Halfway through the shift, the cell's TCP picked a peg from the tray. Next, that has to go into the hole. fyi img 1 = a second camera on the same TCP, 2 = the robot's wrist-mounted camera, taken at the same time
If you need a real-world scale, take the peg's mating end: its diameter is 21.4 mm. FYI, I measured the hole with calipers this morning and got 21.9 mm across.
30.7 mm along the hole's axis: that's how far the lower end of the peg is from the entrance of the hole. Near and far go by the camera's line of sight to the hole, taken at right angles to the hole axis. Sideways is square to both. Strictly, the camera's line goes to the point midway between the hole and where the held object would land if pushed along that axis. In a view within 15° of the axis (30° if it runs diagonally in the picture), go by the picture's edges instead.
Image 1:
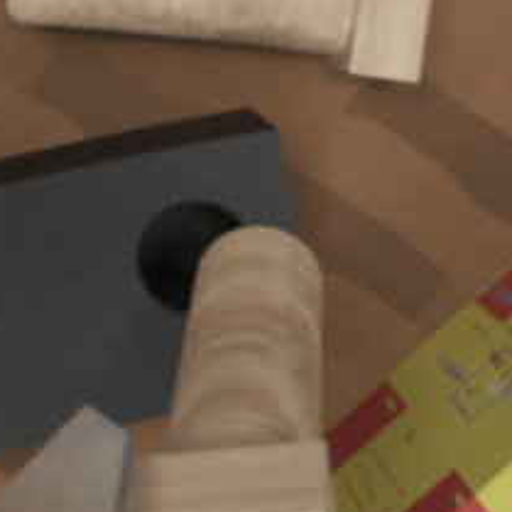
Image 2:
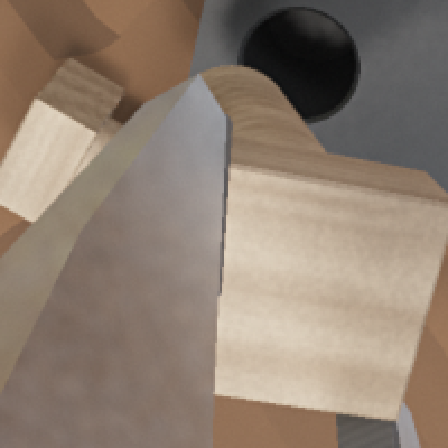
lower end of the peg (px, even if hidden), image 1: [260, 277]
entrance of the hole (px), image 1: [196, 259]
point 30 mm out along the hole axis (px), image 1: [215, 298]
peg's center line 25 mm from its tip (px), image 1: [252, 352]
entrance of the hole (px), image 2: [298, 66]
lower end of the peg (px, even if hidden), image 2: [228, 125]
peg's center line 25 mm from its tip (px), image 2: [246, 162]
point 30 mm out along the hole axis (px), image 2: [278, 124]
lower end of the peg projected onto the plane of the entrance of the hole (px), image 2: [254, 67]
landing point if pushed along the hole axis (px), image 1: [235, 239]

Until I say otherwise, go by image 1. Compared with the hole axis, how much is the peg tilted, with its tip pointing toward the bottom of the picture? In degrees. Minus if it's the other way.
-14

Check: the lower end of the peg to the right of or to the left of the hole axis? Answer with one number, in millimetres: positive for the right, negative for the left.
7.7

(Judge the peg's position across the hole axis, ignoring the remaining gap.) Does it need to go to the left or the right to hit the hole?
left

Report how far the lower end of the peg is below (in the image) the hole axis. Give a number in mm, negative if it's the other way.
-3.7

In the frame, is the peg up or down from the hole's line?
It's up from the line in the frame.

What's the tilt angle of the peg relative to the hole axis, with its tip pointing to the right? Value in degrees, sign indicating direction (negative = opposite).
11
